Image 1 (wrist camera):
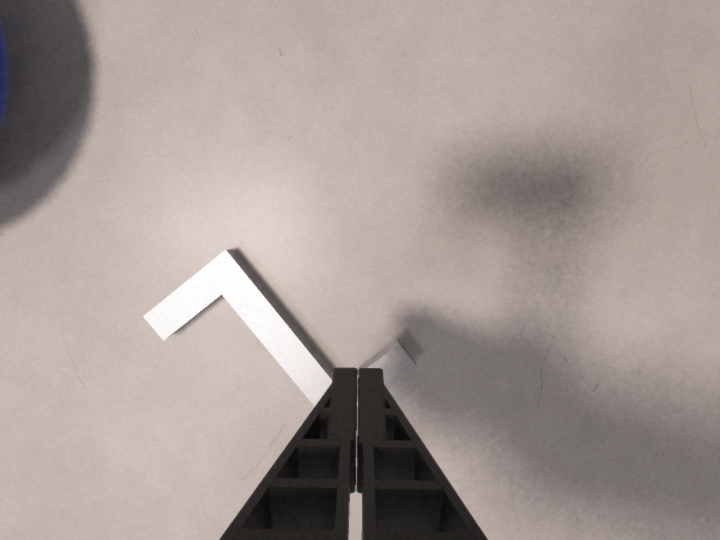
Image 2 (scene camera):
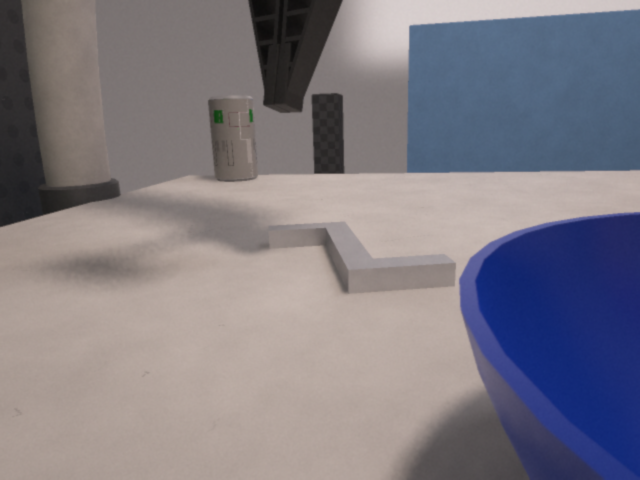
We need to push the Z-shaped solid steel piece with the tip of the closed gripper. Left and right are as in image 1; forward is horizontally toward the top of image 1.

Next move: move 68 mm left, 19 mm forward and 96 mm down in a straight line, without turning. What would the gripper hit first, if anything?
The Z-shaped solid steel piece
